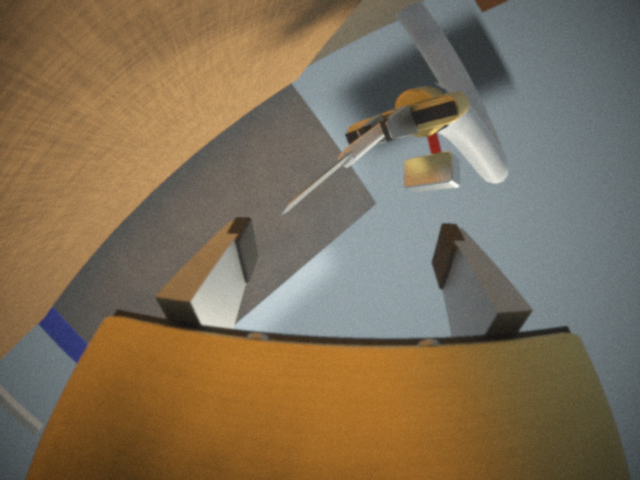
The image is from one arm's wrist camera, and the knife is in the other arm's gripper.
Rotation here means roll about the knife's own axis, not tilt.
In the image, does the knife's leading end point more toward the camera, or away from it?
Toward
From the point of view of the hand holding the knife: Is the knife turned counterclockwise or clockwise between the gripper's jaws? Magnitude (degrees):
Clockwise, 26°
